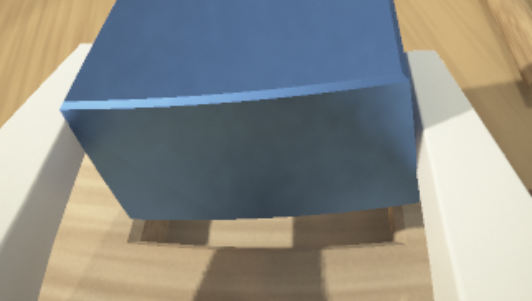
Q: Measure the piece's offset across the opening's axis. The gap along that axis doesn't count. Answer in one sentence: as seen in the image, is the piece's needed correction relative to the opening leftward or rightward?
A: Its needed correction is leftward.

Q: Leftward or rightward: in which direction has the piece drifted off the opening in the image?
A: Rightward

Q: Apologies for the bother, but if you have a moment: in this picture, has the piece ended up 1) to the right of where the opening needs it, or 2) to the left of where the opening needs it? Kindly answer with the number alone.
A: 1

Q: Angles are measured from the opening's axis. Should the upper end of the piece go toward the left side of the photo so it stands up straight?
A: No

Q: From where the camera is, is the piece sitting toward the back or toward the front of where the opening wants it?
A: front

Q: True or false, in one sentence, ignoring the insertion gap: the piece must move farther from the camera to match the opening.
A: True, it must move farther from the camera.

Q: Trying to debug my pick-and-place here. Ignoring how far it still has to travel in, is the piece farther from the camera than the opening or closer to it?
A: Closer
